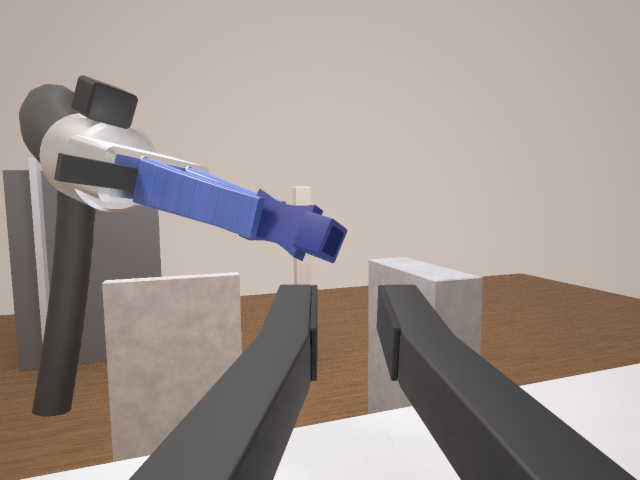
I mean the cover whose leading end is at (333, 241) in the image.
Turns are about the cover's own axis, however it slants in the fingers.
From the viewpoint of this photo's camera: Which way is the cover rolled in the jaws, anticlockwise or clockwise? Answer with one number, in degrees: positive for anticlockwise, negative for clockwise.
-15
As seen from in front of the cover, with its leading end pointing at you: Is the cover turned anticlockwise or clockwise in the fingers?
Clockwise
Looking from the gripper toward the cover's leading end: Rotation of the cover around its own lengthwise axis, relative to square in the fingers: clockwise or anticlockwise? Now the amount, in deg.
Anticlockwise, 15°
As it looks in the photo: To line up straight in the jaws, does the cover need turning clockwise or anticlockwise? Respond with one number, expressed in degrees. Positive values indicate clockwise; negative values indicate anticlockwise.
-15
